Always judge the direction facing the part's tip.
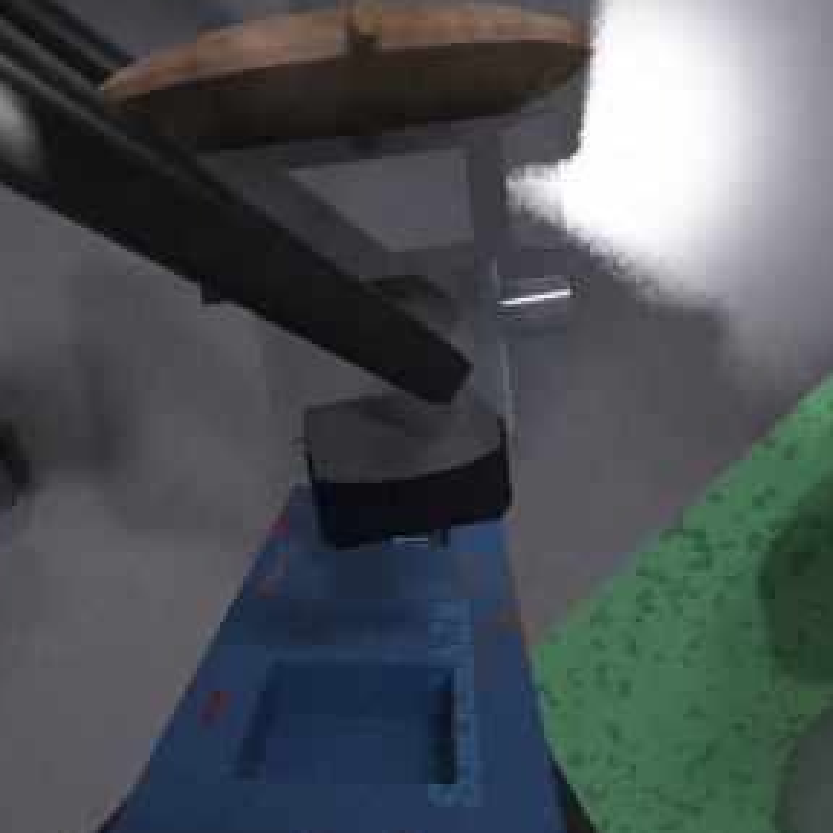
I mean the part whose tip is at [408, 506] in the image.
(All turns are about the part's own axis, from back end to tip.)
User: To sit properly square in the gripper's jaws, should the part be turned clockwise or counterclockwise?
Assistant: Counterclockwise

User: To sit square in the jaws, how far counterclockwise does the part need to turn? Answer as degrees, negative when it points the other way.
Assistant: 10

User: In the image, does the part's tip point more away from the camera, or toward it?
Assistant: Away
